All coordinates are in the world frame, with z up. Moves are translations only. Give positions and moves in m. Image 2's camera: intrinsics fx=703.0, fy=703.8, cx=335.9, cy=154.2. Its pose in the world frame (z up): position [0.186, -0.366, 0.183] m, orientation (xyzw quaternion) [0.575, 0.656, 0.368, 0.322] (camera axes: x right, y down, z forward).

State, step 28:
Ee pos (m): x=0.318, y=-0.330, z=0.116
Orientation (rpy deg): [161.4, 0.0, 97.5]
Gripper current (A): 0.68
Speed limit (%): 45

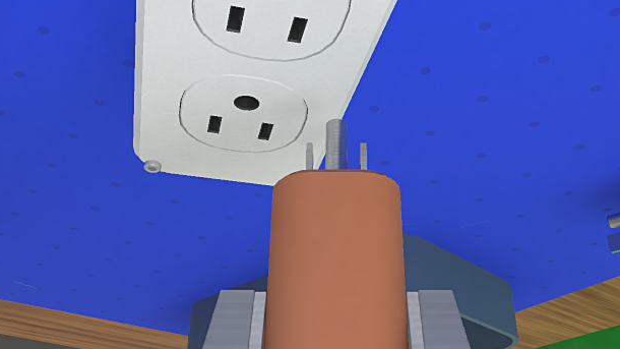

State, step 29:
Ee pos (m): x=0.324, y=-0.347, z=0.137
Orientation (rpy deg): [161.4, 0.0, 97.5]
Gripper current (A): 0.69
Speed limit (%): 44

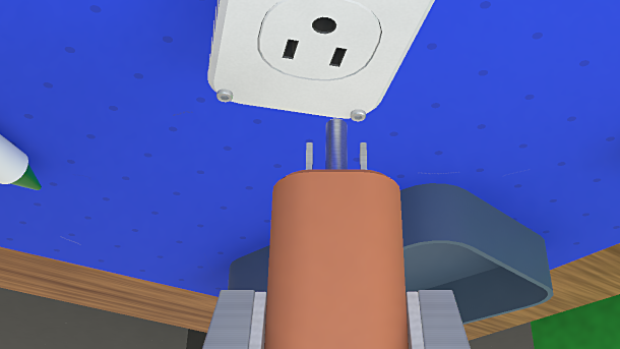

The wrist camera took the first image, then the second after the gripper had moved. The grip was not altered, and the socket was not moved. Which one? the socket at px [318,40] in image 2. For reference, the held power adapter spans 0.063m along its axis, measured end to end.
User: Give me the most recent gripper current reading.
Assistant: 0.69 A
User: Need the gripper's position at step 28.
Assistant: x=0.318, y=-0.330, z=0.116
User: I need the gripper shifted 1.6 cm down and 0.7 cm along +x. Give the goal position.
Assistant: x=0.331, y=-0.347, z=0.121
